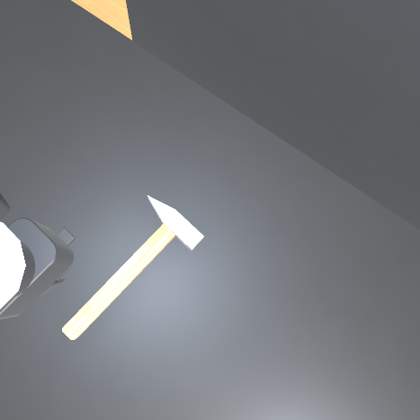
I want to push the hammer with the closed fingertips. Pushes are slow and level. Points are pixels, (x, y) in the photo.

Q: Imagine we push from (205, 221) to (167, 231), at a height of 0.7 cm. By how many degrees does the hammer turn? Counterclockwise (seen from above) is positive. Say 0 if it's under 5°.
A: 0
